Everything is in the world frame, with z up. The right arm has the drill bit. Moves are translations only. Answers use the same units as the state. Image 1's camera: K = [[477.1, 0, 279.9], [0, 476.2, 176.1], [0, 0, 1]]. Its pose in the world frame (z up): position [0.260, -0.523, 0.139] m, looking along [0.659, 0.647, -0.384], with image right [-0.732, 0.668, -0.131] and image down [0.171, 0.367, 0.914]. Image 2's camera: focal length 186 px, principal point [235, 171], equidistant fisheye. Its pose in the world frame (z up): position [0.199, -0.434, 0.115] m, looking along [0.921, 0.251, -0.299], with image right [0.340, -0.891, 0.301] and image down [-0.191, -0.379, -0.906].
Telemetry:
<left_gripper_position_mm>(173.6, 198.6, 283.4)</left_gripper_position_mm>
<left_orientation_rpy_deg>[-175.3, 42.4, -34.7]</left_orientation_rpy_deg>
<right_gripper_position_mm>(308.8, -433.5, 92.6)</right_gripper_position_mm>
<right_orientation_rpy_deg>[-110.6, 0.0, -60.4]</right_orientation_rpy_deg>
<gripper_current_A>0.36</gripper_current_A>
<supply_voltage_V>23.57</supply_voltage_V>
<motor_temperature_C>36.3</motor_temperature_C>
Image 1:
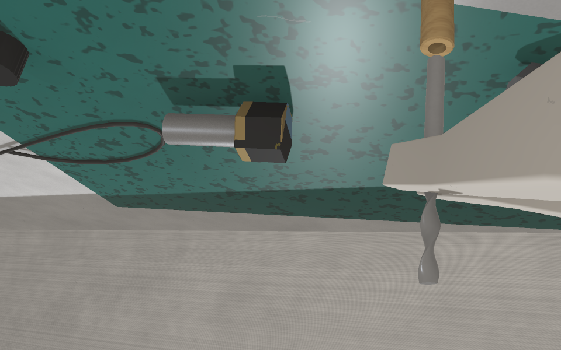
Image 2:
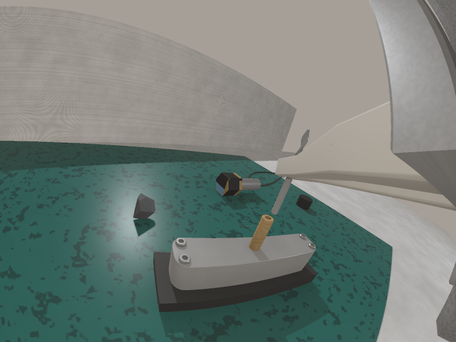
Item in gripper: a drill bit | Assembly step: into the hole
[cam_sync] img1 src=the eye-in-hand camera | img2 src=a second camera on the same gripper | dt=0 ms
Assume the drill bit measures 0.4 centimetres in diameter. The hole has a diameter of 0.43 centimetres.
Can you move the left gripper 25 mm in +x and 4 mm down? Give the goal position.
(198.6, 198.6, 279.4)
